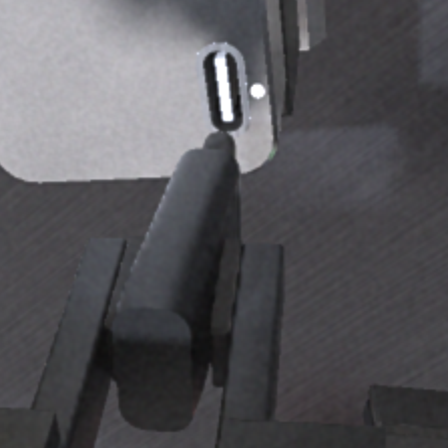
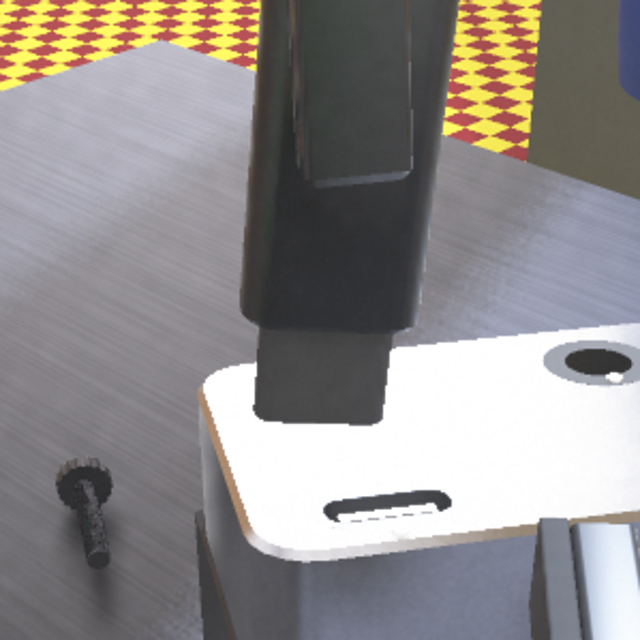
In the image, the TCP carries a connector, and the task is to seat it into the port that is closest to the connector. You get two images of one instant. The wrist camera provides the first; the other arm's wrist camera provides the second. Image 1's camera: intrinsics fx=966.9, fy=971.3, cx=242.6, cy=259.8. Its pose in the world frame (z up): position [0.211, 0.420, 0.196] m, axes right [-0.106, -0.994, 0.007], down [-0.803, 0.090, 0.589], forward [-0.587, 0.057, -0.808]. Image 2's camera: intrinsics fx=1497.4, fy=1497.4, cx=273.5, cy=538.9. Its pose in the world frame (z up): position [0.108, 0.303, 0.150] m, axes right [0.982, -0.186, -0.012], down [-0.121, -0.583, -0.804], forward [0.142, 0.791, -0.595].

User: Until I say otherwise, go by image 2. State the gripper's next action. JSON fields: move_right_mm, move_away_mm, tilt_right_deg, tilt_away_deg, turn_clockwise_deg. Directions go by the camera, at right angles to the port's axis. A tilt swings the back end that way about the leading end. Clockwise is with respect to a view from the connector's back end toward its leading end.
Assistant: {"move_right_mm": 7.3, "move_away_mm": 1.7, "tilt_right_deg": -6, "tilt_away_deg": -3, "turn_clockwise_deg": -5}
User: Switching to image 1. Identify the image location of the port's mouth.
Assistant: [223, 92]
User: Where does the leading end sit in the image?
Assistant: [221, 172]
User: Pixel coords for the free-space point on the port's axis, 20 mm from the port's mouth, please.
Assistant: [207, 157]
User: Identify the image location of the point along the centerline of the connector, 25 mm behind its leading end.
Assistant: [193, 253]
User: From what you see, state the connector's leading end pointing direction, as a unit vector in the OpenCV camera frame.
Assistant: [0.12, -0.50, 0.86]
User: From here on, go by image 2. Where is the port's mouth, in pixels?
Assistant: [387, 506]
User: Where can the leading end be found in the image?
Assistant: [317, 416]
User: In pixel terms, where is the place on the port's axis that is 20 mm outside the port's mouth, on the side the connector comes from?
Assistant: [389, 332]
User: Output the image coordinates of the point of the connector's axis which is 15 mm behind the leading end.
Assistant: [331, 275]
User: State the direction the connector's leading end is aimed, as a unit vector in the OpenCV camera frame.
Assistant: [-0.08, 0.88, 0.48]
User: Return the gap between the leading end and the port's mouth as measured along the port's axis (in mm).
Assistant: 12
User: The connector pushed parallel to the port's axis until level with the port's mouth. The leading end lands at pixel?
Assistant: [319, 514]
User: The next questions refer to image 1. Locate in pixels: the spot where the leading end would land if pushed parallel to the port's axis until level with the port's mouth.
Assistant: [229, 134]
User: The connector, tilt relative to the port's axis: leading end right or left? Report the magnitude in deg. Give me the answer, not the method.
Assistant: 3° right
